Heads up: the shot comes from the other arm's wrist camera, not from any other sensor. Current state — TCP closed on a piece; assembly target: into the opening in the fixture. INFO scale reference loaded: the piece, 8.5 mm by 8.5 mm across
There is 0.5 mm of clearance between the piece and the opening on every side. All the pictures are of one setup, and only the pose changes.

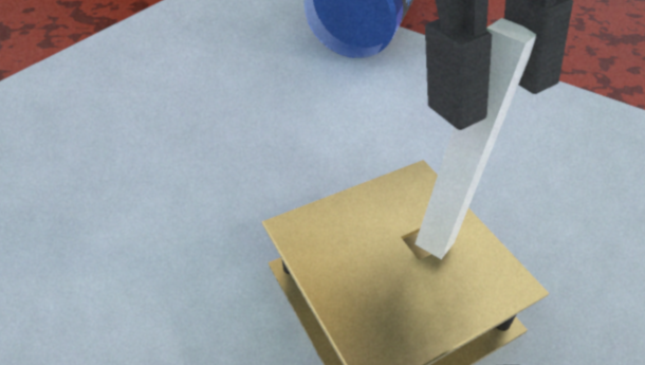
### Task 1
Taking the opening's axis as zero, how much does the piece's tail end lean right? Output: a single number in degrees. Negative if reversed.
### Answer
5

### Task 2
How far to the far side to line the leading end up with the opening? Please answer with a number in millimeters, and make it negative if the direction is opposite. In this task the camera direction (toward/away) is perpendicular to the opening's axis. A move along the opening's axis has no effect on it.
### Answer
2

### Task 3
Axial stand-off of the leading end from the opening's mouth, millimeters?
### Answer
3 mm

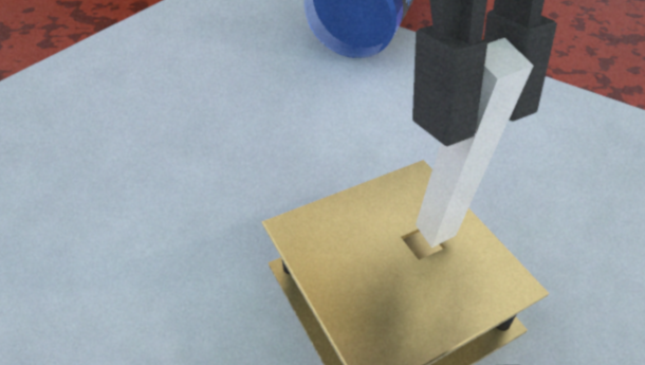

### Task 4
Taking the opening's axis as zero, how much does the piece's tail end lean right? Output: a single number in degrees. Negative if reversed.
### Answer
4

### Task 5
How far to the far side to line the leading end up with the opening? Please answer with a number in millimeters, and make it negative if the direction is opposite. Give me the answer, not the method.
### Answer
-2

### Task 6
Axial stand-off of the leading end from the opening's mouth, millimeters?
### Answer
4 mm

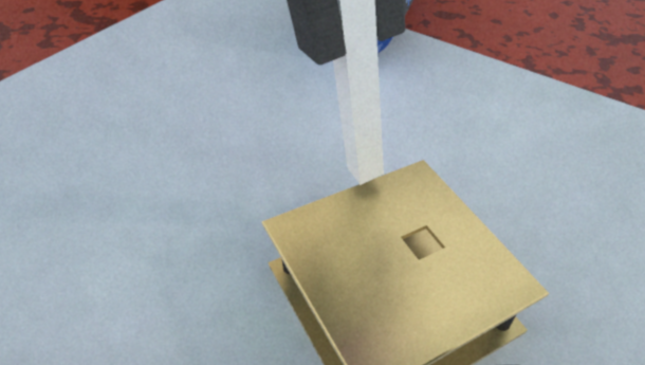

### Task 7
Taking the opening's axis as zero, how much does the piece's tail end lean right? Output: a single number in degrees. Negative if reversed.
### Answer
-6

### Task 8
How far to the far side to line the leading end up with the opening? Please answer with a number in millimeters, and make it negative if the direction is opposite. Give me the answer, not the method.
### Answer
-22

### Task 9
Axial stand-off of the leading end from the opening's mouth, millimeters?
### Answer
4 mm

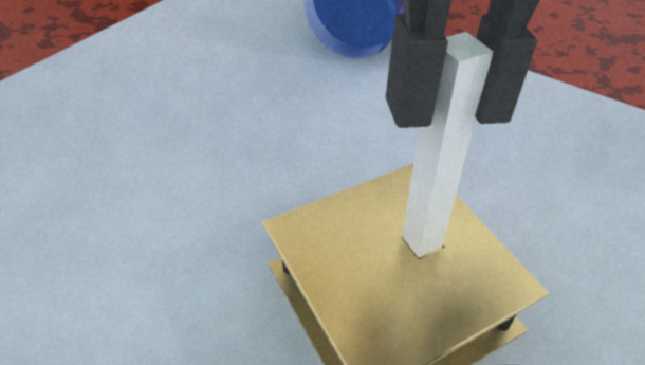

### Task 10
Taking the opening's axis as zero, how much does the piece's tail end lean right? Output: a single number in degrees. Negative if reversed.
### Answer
0

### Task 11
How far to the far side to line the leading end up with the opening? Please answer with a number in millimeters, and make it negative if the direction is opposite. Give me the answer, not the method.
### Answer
0

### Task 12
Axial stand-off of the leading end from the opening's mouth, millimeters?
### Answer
0 mm

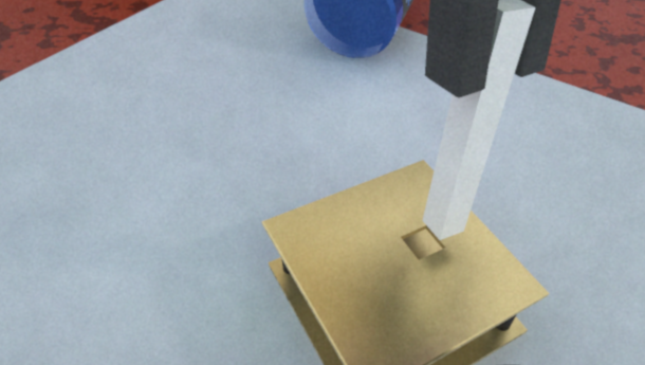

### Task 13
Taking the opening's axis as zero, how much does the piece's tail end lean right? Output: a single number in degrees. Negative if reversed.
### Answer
1

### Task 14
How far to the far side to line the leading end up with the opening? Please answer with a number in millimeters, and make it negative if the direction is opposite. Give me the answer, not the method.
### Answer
-2

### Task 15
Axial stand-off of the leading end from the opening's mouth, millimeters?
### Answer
7 mm

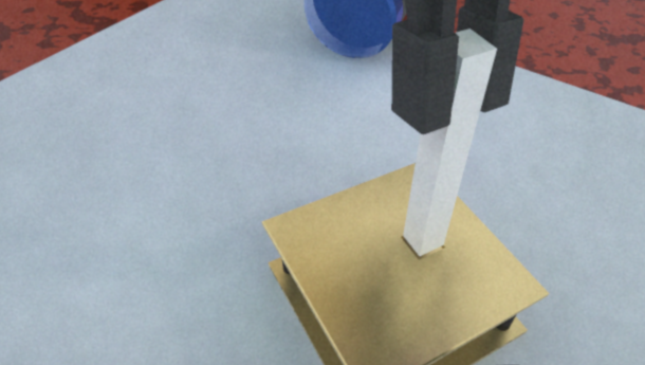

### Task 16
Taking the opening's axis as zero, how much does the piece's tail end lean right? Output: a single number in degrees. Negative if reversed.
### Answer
0

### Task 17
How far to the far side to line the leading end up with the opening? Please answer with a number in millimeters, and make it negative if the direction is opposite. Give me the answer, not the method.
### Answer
0

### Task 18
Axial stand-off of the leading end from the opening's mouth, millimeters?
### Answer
1 mm

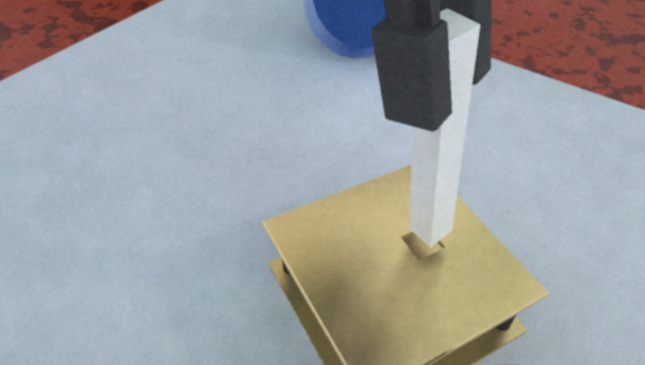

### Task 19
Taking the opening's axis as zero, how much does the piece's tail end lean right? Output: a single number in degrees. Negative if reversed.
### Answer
-5

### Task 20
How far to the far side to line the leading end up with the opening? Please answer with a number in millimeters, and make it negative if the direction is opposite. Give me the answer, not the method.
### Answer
0

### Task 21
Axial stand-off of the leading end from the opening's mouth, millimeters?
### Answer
6 mm

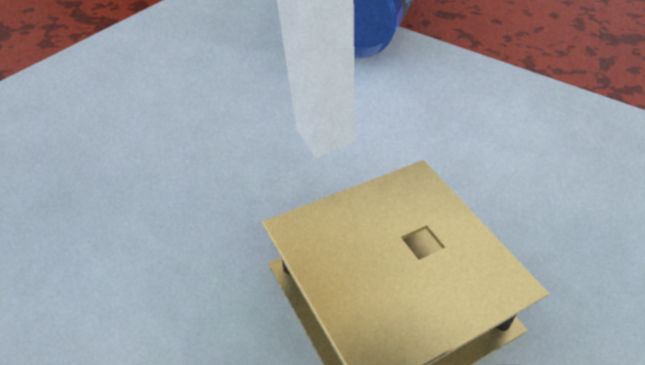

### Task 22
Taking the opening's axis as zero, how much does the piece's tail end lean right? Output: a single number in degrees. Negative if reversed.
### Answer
-2

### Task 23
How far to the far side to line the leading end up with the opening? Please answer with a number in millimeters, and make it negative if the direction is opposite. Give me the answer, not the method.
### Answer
17

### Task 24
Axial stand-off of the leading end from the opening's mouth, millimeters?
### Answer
51 mm
